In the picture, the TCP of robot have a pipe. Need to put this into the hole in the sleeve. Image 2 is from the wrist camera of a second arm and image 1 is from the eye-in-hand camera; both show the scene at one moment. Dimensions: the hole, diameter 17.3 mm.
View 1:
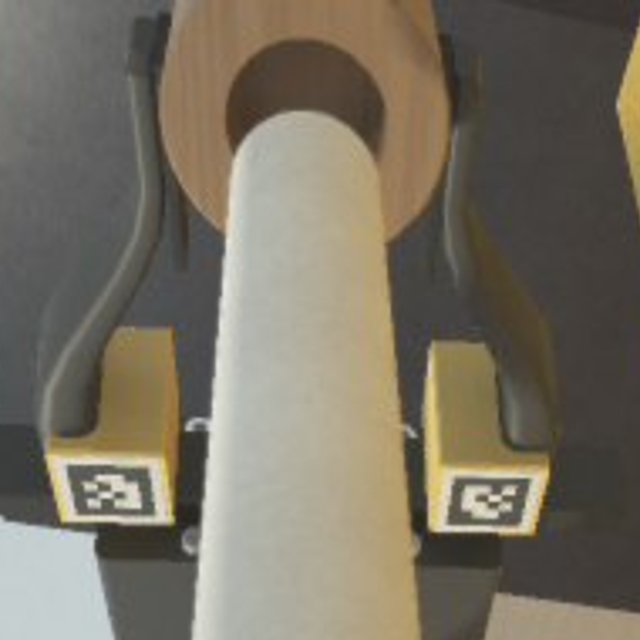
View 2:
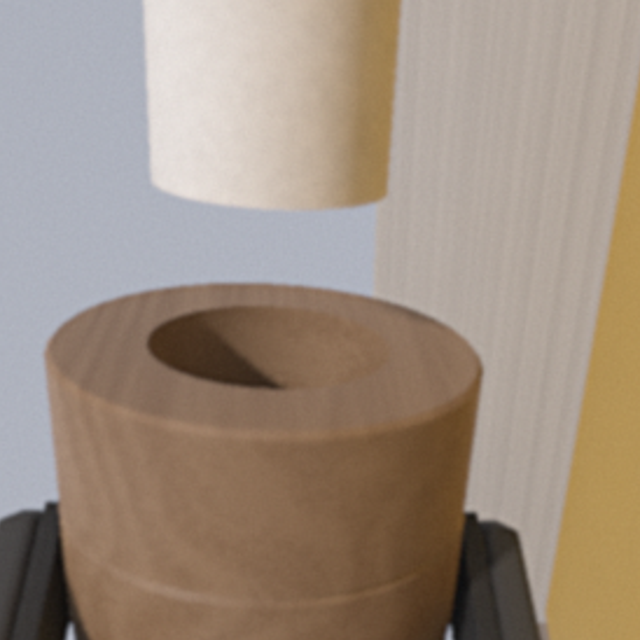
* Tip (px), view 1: (305, 187)
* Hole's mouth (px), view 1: (307, 126)
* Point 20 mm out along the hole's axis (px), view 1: (307, 208)
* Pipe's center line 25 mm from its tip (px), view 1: (306, 305)
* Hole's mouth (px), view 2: (270, 343)
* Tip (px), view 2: (271, 184)
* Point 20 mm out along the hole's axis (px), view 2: (276, 31)
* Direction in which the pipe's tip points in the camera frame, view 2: [-0.08, 0.87, 0.49]
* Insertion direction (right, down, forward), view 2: [-0.08, 0.87, 0.49]
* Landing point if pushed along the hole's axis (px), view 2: (268, 351)
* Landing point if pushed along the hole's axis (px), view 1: (305, 142)
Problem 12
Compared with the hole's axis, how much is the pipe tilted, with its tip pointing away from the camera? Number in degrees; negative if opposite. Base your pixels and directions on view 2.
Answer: -0.5
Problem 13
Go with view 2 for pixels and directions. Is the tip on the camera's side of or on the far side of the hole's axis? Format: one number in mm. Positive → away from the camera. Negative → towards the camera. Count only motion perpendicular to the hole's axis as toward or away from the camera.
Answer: -2
